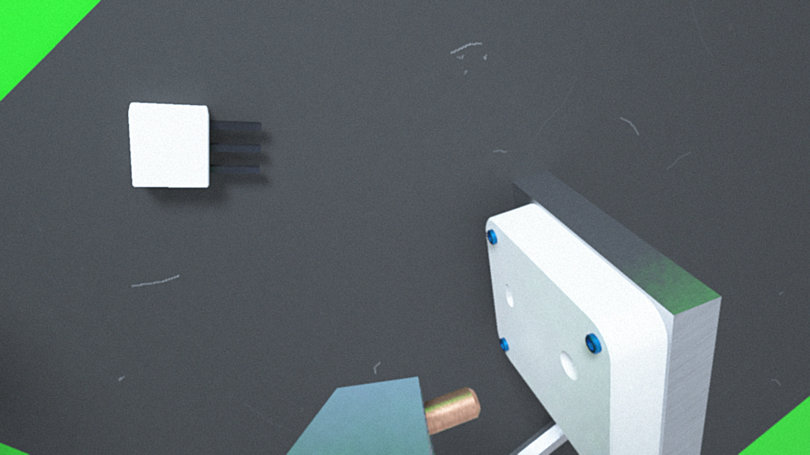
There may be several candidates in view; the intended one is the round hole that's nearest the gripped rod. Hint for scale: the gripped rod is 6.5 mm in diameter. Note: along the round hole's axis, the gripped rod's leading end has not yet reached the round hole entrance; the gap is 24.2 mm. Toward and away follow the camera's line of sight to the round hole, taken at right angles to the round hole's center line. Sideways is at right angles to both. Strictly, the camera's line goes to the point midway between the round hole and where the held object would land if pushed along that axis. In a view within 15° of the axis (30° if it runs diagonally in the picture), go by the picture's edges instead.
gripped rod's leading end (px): (475, 400)
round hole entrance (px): (568, 365)
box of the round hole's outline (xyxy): [560, 350, 577, 380]
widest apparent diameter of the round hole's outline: 32 px
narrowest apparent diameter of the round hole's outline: 11 px
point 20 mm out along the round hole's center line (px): (488, 397)
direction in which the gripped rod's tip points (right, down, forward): [0.94, -0.28, 0.19]
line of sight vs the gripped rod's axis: 77.7°
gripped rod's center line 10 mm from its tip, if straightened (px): (431, 418)
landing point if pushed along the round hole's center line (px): (577, 359)

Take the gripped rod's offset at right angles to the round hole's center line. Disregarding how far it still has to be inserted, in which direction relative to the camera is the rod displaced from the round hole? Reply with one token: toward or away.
toward

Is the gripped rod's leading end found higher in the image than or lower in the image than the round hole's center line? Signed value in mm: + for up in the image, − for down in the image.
0.4
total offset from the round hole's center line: 6.4 mm
